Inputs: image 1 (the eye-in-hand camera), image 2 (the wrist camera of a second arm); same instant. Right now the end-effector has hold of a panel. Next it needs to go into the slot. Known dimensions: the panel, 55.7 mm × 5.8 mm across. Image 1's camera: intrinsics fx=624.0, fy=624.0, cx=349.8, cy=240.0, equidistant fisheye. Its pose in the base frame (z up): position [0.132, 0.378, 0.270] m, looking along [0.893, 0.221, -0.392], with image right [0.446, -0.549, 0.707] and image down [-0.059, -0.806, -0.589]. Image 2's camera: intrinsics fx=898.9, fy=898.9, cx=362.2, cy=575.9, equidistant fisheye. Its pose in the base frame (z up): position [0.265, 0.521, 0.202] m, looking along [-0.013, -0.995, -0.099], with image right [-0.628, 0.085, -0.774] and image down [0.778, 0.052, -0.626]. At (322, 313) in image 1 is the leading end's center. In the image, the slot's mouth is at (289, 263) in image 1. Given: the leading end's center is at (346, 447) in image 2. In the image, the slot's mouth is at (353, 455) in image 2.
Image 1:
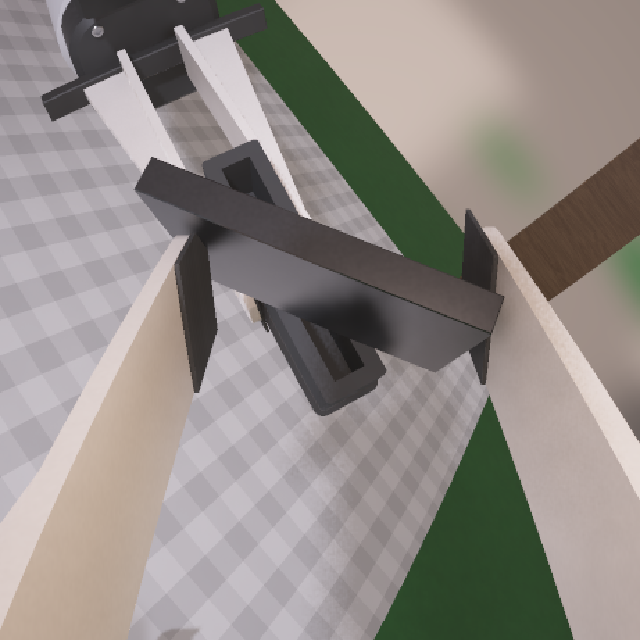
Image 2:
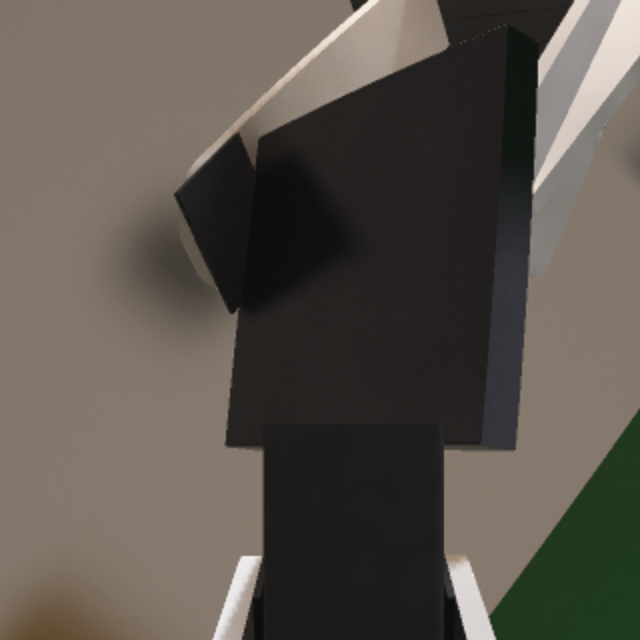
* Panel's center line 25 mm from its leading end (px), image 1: (318, 287)
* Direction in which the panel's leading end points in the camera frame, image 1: [-0.01, 0.30, 0.95]
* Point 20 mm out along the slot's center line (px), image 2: (352, 293)
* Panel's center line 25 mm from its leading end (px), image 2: (362, 270)
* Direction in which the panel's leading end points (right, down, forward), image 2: [-0.09, 0.99, 0.07]
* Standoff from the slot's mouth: 2 mm
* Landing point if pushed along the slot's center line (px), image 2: (346, 464)
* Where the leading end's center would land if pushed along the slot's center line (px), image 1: (322, 315)

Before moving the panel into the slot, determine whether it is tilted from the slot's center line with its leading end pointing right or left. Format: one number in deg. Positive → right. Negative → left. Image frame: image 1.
5

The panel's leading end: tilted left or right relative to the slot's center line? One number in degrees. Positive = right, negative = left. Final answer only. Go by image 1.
5

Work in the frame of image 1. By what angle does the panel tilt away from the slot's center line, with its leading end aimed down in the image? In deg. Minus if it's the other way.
-2

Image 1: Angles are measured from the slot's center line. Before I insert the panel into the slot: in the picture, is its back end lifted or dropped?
Dropped

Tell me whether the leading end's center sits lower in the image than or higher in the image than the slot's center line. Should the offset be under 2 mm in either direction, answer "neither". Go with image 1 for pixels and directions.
Lower

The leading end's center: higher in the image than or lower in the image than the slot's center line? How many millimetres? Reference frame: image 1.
Lower, 12 mm

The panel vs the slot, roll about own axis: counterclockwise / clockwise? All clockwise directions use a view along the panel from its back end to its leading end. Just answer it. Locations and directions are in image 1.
Counterclockwise

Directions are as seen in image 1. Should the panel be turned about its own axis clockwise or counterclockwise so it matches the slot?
Clockwise

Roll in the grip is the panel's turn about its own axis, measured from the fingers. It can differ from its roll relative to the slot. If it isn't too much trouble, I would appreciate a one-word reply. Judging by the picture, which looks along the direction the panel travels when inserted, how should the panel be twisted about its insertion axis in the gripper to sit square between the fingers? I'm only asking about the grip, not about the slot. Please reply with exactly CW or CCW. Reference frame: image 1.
CCW

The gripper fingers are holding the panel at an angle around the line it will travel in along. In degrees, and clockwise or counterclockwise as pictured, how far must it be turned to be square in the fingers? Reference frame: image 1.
24 degrees, counterclockwise

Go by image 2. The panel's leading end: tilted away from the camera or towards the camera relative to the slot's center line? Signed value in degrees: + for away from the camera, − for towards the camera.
1

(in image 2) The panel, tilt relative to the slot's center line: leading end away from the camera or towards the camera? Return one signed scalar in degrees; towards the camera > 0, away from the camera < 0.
-1
